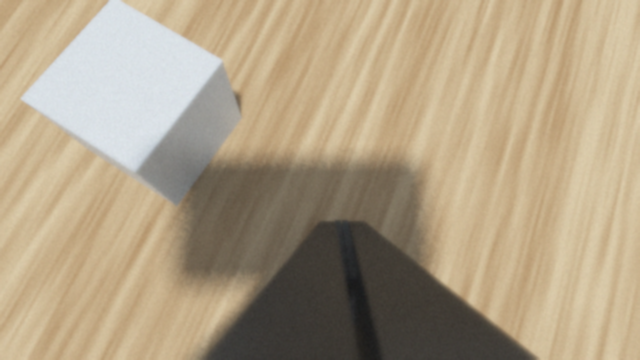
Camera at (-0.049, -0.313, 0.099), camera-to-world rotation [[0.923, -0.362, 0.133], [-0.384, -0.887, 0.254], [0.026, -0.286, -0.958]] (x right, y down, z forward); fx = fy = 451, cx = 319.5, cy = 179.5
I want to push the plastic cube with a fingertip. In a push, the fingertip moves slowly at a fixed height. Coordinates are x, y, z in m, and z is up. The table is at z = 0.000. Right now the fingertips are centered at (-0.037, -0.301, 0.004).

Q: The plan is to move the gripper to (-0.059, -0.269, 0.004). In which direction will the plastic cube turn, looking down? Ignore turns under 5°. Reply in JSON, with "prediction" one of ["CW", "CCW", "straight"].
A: {"prediction": "straight"}
